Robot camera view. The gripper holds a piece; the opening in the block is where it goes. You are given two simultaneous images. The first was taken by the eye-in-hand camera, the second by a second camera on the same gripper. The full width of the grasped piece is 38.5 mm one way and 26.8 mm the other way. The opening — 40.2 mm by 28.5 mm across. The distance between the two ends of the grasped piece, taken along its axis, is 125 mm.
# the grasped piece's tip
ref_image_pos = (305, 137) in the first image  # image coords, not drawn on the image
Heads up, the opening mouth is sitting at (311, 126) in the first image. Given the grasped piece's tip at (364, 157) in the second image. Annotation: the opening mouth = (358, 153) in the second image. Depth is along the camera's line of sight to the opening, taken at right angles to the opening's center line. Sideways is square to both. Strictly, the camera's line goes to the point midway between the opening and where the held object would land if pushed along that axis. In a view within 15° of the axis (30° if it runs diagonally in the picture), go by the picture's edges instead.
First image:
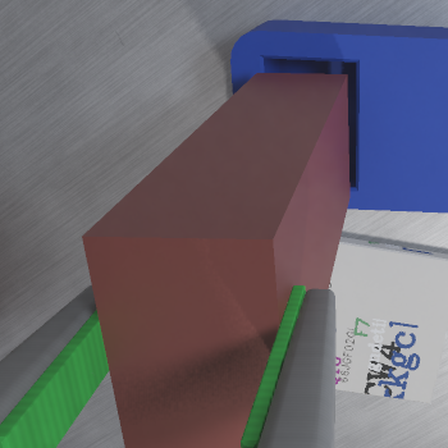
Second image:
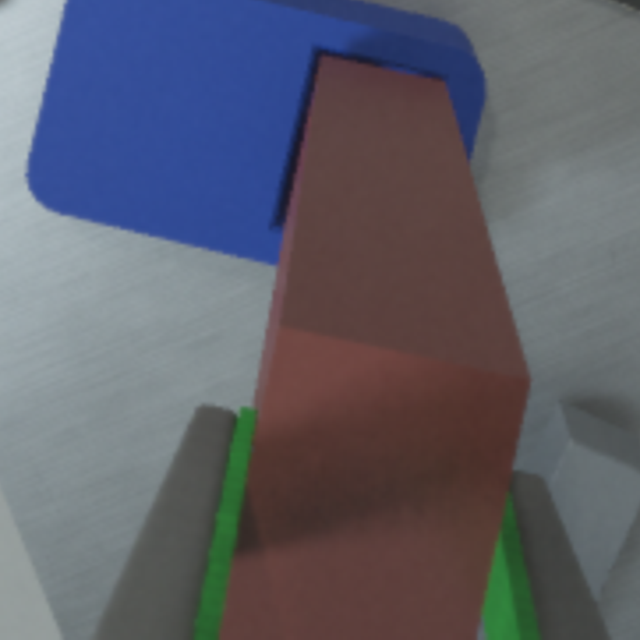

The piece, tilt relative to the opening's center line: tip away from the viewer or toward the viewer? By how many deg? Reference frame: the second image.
0°
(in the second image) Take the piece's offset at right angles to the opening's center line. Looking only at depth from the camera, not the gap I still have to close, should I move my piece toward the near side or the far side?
Toward the far side.
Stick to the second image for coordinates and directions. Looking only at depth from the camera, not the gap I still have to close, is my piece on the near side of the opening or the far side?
It's on the near side.
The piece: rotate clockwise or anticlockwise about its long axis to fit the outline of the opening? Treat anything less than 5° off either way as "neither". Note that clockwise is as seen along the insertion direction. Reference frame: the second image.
neither
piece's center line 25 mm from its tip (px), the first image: (293, 161)
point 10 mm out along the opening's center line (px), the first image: (306, 134)
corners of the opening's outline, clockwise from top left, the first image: (263, 58), (356, 62), (355, 188), (269, 184)
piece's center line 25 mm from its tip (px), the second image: (364, 198)
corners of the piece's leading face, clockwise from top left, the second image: (321, 55), (445, 81), (407, 259), (283, 233)
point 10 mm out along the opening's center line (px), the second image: (358, 168)
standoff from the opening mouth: 7 mm
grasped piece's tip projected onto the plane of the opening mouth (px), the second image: (364, 146)
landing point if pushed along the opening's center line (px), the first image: (308, 131)
